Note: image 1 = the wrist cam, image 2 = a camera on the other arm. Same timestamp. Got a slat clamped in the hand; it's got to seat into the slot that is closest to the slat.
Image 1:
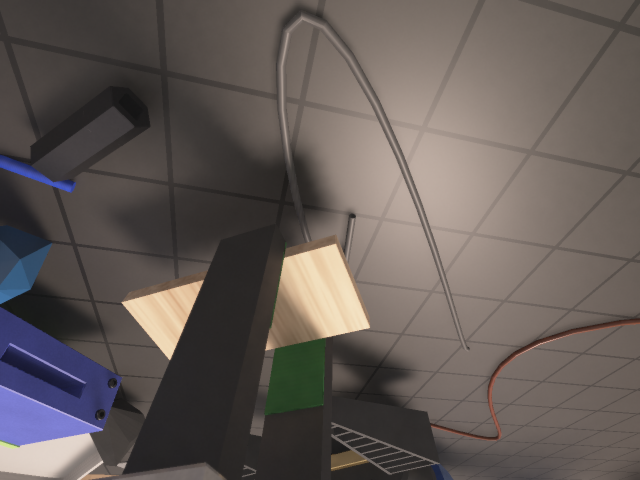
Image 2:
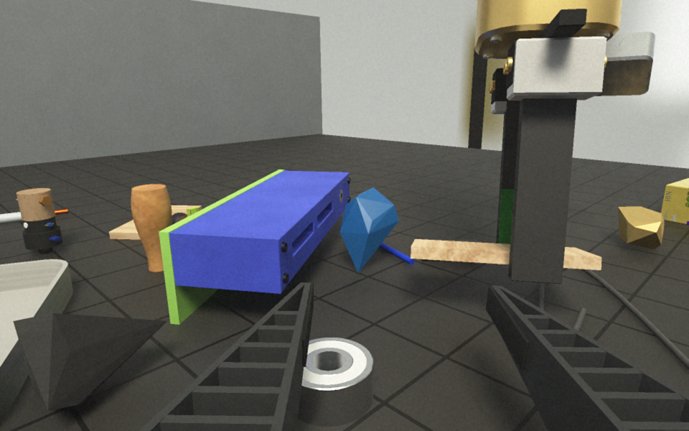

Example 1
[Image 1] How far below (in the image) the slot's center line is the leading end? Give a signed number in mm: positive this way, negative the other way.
-5.8

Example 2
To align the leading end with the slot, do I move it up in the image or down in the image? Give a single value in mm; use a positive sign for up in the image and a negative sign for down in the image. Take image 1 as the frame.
-5.8

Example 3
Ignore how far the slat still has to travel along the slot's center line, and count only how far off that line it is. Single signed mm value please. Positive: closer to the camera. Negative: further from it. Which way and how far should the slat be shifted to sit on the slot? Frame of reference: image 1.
-0.9

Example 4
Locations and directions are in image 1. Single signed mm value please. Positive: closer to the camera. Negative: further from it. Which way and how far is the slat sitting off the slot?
0.9

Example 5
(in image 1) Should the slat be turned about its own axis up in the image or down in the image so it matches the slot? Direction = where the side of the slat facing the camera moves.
Down

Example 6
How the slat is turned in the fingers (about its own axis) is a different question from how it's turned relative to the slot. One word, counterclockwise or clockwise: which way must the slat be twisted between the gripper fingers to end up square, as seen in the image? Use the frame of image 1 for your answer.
counterclockwise

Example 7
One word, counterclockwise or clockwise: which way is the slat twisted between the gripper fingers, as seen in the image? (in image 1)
clockwise

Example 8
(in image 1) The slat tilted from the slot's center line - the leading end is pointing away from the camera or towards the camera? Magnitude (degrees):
0°

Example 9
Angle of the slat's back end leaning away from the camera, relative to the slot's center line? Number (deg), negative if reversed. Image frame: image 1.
0
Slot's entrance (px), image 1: (47, 372)
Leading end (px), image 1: (154, 332)
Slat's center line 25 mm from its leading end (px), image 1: (207, 319)
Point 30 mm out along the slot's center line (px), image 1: (102, 359)
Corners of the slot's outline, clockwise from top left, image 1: (10, 344), (85, 383), (79, 397), (1, 359)
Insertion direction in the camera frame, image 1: [-0.94, 0.26, 0.22]
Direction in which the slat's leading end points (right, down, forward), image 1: [-0.94, 0.26, 0.22]
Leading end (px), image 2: (412, 247)
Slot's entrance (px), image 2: (304, 237)
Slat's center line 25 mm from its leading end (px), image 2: (461, 250)
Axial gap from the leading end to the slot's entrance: 57.9 mm
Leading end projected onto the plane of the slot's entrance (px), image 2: (306, 241)
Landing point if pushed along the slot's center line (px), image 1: (43, 359)
